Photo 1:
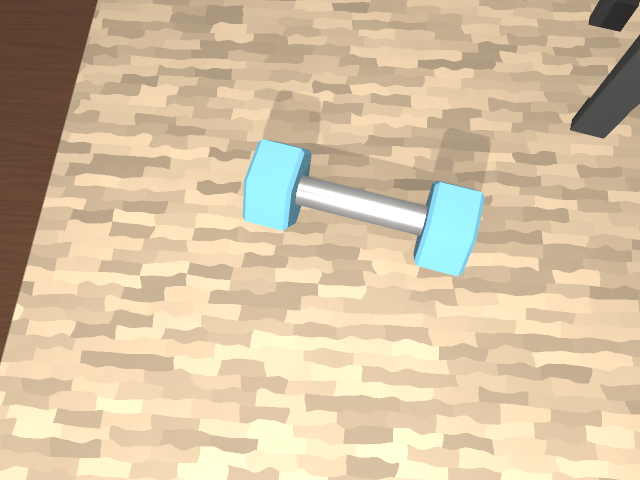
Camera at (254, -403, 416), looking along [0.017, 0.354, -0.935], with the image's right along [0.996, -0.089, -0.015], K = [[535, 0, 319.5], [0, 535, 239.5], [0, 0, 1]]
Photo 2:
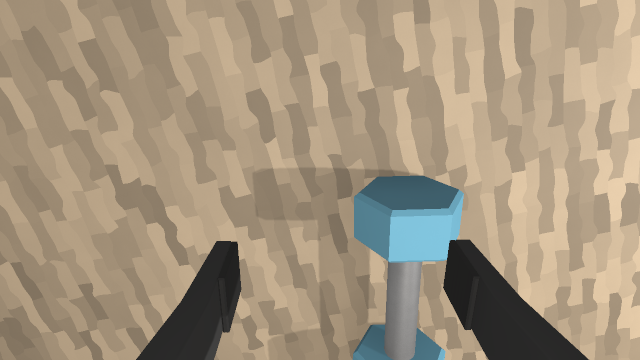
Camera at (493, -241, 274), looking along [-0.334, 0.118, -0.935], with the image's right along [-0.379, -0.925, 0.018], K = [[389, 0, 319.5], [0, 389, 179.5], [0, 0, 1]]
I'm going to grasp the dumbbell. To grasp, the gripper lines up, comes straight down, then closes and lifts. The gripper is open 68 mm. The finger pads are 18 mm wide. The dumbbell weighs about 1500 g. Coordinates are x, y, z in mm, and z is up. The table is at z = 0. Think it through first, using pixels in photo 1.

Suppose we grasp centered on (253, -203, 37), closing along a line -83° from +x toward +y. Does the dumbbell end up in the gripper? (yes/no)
Open fingertips: (296, 138) and (313, 213)
Their height above the table: 37 mm
Way in: clear.
The fingers overlap it by 27 mm from their tips.
They meet a corner or a slope.
That's too steep for friction to hold.
Answer: no
